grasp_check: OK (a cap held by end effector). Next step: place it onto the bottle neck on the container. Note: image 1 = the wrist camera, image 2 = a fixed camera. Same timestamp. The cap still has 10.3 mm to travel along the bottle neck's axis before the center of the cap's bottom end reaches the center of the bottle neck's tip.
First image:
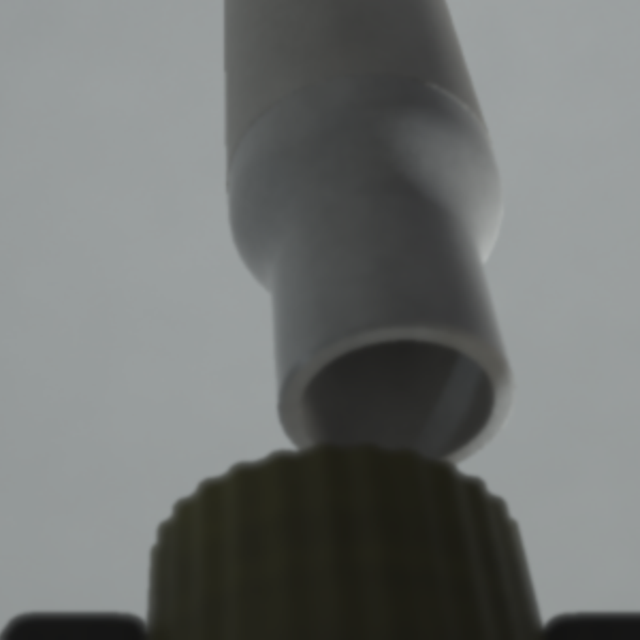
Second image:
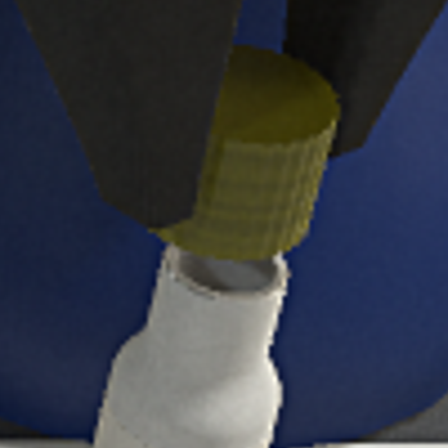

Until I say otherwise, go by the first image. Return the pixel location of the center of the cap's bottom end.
x=334, y=561
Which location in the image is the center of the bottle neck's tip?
x=396, y=407
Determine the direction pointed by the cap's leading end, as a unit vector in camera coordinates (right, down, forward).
[0.00, -0.59, 0.81]
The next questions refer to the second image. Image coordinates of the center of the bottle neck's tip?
x=226, y=263
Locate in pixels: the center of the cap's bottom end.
x=219, y=208
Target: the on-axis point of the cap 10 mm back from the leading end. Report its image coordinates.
x=237, y=138
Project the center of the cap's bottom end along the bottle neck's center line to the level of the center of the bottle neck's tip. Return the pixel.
x=202, y=278
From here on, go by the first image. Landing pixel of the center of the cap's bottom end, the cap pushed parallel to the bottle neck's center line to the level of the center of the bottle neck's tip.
x=320, y=415
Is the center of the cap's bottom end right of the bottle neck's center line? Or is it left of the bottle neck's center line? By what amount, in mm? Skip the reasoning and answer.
4.8 mm left
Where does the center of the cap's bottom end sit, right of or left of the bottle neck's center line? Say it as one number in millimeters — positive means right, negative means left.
-4.8
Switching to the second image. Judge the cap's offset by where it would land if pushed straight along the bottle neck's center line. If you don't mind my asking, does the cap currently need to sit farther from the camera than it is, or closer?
farther
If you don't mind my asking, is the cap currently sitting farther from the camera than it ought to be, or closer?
closer
